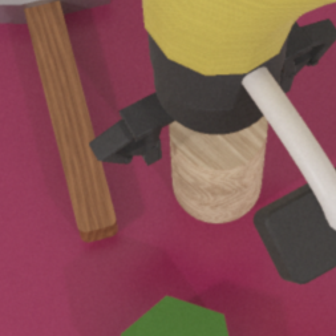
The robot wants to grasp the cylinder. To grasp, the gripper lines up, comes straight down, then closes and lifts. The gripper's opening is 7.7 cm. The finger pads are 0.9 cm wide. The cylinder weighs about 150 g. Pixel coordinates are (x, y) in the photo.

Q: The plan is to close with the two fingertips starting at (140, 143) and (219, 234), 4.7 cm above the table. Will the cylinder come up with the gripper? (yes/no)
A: no
